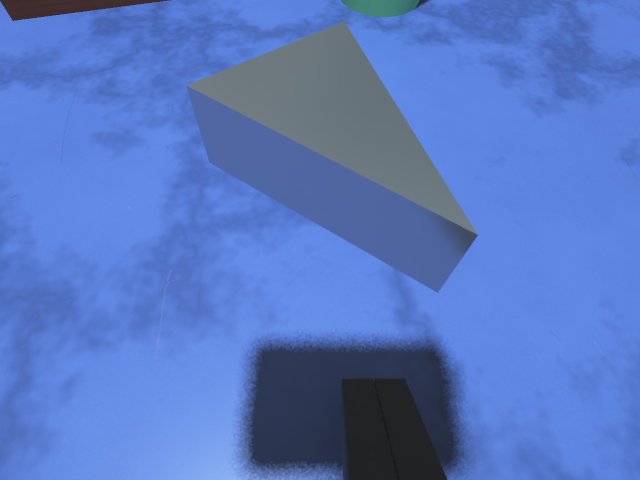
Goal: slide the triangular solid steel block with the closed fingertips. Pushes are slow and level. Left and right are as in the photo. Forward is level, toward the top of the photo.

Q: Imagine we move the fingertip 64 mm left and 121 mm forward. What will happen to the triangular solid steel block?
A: It slides, and turns clockwise by about 20° (seen from above).

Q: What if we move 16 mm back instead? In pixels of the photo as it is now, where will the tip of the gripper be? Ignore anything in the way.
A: (376, 460)

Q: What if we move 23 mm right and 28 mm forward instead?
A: (434, 313)
